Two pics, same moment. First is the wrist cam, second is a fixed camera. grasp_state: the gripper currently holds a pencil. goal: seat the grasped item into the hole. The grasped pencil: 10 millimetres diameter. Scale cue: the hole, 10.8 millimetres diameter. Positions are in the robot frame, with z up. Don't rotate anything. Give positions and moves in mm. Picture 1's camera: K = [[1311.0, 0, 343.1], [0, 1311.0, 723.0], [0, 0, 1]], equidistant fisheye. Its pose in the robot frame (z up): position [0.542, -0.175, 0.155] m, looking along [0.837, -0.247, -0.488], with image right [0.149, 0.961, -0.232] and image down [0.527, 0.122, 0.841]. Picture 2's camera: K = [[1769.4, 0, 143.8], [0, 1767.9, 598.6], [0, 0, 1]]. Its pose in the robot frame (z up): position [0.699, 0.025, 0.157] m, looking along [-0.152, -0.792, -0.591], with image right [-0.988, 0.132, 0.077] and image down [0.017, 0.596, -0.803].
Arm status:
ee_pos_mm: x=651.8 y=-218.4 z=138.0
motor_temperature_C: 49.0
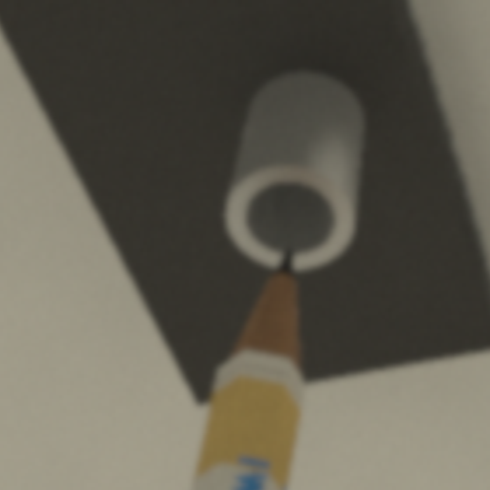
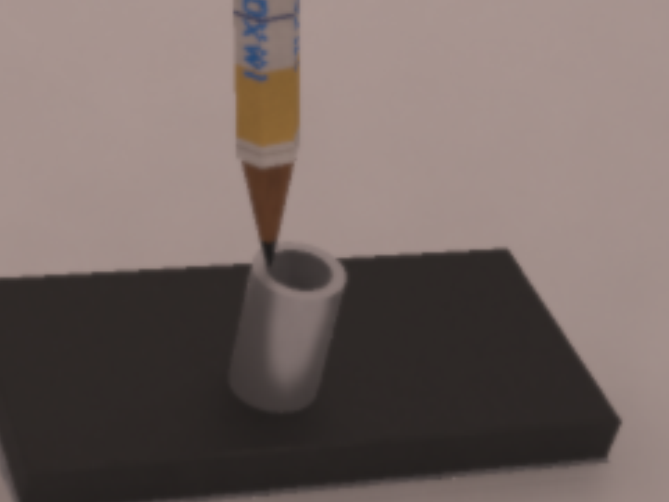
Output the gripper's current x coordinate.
651.8

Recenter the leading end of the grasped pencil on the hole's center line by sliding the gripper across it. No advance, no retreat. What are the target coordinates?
x=647.0 y=-217.5 z=137.7
